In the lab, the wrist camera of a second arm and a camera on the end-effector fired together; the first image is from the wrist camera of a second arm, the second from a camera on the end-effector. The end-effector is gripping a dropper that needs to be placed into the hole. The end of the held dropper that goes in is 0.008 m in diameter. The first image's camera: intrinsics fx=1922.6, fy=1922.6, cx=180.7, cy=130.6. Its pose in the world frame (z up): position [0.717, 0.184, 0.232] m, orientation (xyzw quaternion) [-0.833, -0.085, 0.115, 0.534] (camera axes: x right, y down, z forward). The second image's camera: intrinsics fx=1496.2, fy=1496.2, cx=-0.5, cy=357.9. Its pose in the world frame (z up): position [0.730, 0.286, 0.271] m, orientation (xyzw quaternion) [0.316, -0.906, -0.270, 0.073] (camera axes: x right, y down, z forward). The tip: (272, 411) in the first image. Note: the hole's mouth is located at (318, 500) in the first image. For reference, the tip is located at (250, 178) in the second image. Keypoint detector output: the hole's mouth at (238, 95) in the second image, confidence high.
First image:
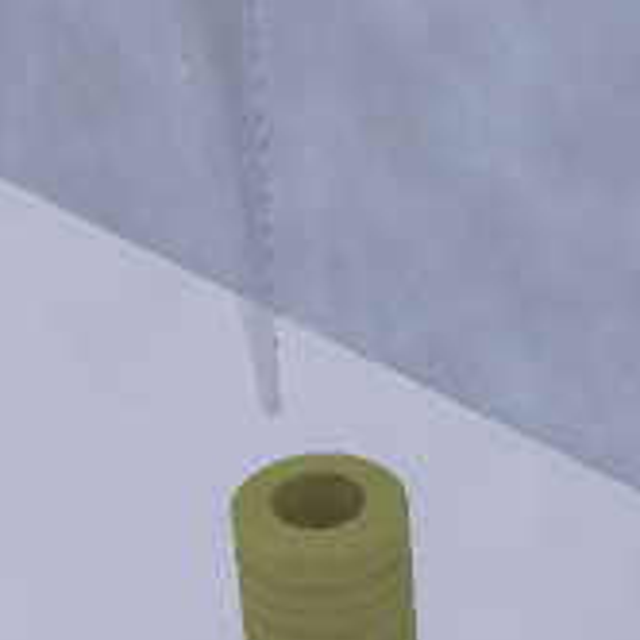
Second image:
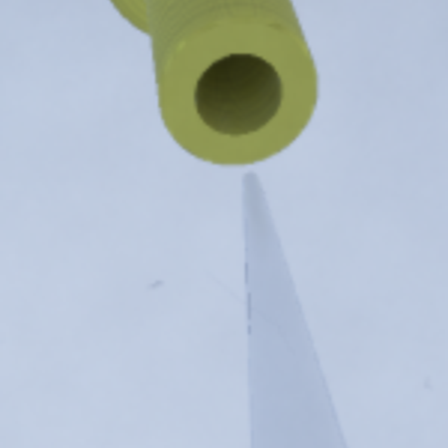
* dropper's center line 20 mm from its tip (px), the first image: (241, 200)
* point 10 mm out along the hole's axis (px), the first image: (309, 401)
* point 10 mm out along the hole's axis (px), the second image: (248, 137)
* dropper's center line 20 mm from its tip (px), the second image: (272, 304)
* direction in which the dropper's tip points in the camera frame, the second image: [0.04, -0.63, 0.78]
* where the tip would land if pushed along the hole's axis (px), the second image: (244, 151)
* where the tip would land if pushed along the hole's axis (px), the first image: (278, 470)
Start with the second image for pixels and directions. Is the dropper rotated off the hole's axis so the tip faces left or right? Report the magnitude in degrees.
2° right
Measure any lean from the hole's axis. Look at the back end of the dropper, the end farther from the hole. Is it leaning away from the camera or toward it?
Away
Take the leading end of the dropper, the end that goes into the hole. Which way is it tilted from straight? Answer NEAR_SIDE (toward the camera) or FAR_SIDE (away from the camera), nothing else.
NEAR_SIDE
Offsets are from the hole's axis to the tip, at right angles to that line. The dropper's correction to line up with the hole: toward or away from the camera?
Toward
